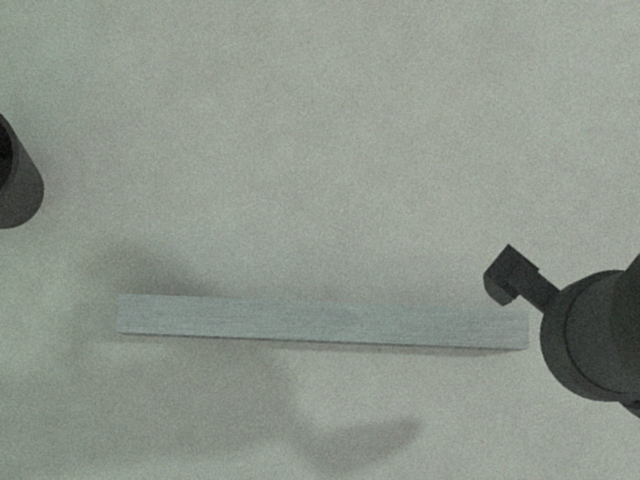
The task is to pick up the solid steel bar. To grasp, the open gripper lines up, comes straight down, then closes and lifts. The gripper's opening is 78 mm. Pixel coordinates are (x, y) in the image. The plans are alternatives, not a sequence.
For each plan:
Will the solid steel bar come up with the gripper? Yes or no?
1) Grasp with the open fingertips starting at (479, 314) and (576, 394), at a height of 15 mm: No
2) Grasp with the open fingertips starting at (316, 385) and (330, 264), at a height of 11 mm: Yes
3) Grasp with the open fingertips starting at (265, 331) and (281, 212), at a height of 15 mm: No
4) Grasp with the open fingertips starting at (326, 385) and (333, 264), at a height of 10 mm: Yes
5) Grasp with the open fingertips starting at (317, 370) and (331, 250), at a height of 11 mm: Yes
